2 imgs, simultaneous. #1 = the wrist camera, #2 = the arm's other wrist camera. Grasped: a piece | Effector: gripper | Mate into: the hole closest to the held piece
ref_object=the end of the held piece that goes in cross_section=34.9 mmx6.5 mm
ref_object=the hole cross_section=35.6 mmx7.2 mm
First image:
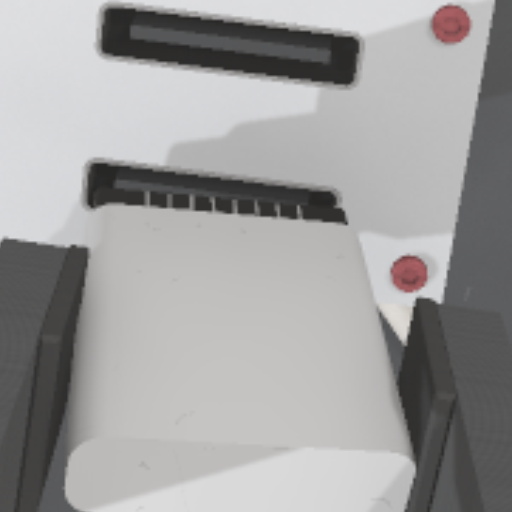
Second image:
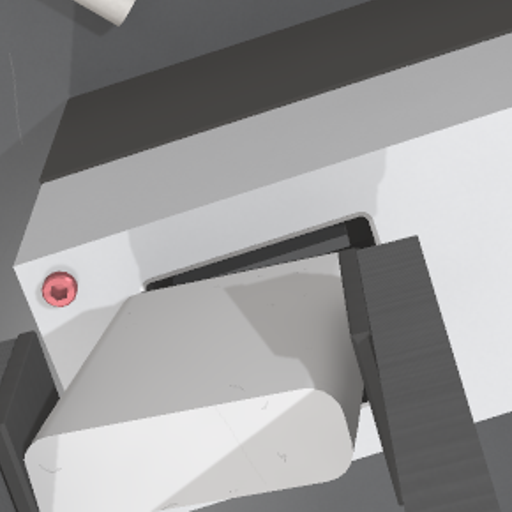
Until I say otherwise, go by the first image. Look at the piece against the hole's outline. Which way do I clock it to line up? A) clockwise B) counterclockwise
B
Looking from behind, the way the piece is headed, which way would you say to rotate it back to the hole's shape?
Counterclockwise.
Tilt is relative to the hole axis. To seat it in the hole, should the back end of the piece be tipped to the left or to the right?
left
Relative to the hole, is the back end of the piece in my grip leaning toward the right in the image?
Yes
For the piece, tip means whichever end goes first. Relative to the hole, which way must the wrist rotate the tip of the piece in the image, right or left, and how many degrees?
Right, 9 degrees
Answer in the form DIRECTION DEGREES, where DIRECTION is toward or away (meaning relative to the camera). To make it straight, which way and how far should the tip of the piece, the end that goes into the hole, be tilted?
away 8
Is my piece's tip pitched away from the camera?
No.
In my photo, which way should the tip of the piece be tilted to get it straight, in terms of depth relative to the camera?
Away from the camera
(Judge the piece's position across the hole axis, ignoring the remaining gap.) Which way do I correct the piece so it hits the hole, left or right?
left
